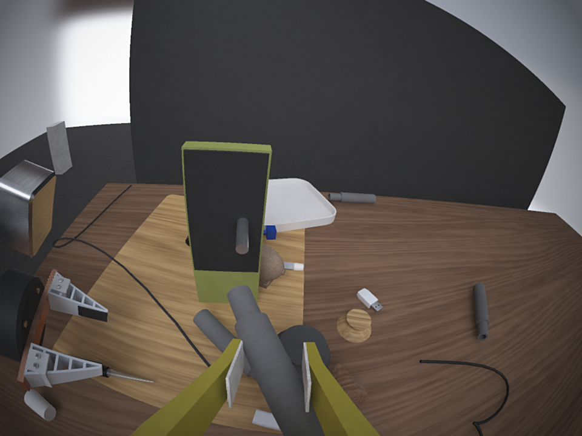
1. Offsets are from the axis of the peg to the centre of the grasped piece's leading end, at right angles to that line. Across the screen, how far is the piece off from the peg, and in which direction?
2.0 mm to the left
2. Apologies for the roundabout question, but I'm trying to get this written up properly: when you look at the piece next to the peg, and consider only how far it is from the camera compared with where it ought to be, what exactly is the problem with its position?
It's too far from the camera
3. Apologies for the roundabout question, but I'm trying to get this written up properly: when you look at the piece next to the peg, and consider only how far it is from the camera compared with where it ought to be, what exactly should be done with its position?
Move it closer to the camera
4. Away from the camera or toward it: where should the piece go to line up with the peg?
Toward it
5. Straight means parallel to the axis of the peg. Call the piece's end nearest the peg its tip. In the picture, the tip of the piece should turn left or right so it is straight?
right
